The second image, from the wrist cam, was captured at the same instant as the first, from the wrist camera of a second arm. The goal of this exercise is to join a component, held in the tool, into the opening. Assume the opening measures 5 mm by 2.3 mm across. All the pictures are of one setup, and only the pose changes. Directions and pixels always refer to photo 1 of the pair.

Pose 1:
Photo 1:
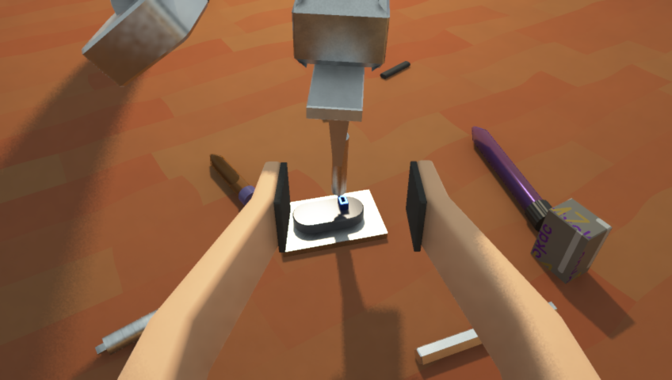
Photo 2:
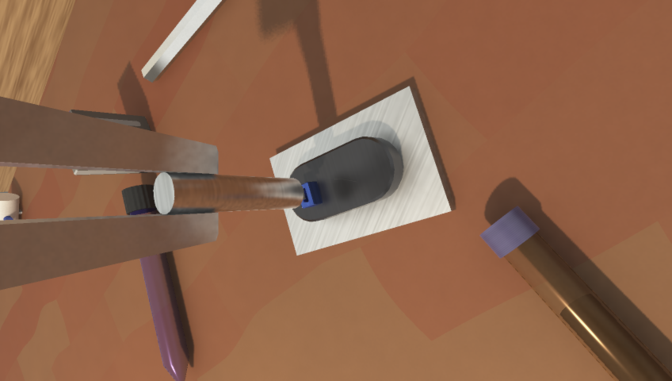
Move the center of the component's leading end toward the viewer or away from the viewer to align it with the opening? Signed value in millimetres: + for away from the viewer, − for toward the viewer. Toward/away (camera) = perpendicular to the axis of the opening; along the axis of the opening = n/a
1

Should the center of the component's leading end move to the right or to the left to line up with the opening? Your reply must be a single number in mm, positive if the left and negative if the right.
-3

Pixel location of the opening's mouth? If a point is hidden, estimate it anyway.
(343, 199)

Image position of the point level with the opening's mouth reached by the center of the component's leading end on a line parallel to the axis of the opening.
(338, 200)

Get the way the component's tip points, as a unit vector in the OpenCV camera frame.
[-0.02, 0.69, 0.72]

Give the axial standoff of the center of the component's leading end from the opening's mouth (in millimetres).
4

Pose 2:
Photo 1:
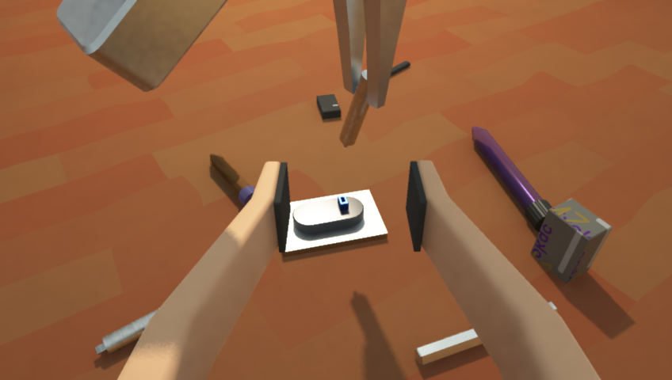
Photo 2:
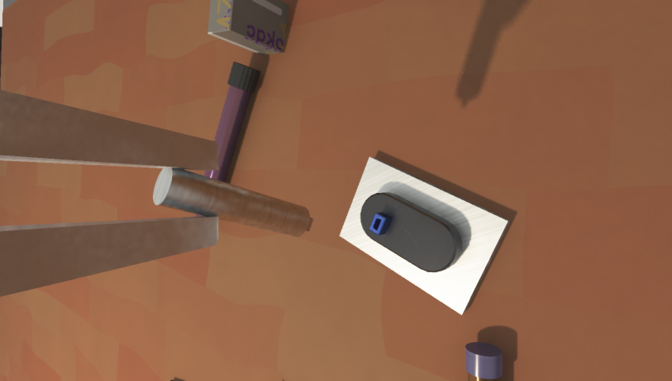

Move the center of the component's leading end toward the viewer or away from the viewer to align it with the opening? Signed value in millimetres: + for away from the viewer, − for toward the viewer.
3

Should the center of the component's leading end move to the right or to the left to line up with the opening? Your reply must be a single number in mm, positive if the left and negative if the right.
1

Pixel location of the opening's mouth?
(343, 199)

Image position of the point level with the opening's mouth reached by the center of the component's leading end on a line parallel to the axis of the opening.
(344, 202)

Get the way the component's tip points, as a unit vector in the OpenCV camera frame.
[-0.25, 0.64, 0.73]

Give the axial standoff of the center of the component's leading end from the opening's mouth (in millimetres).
44

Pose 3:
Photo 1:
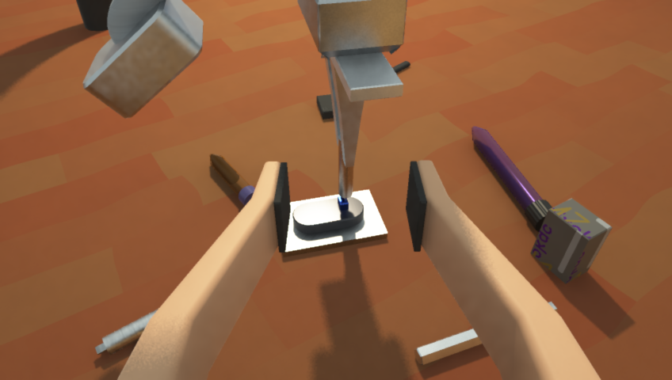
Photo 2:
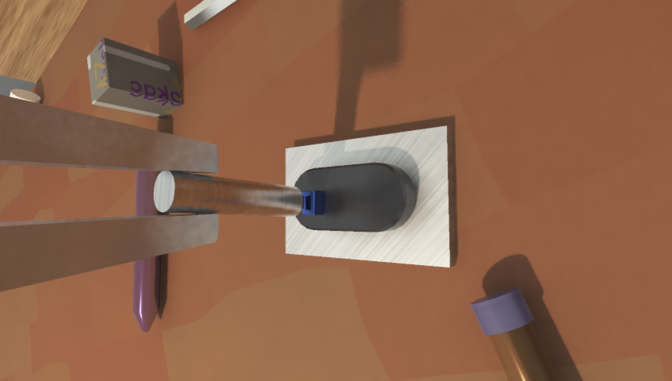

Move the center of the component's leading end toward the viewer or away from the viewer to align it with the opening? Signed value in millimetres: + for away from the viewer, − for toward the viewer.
0

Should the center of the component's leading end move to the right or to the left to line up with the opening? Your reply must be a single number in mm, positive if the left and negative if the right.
1

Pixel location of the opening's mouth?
(343, 199)

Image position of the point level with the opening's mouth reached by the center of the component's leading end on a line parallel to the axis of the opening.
(345, 199)

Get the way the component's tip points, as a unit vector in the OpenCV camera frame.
[0.00, 0.72, 0.70]

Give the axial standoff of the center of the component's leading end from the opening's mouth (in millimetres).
1

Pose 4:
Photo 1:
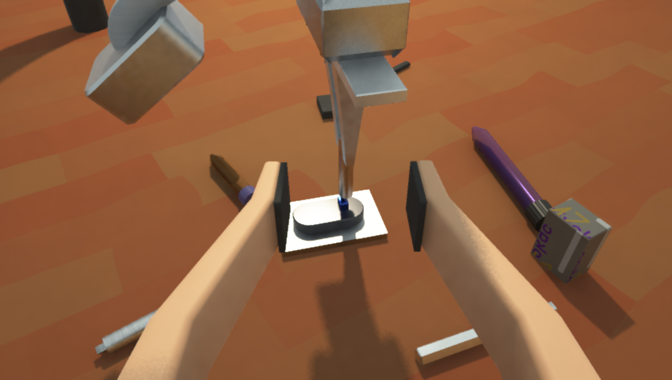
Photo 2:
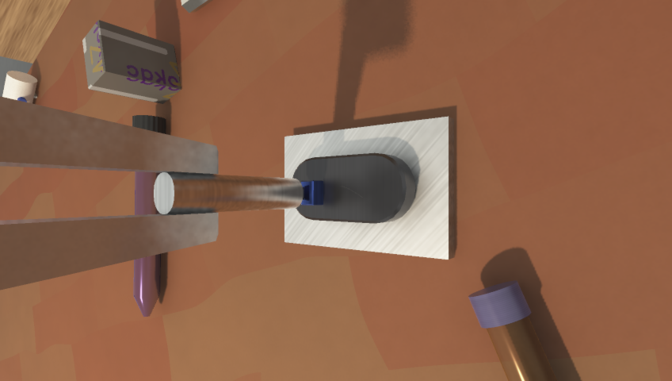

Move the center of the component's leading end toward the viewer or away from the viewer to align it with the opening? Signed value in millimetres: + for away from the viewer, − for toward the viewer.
-1

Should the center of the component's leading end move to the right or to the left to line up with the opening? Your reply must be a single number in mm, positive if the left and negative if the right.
2

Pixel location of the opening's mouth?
(343, 199)

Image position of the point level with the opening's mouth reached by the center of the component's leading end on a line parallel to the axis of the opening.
(345, 198)

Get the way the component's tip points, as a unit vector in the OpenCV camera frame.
[0.01, 0.74, 0.67]

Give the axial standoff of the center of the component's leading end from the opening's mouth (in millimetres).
0
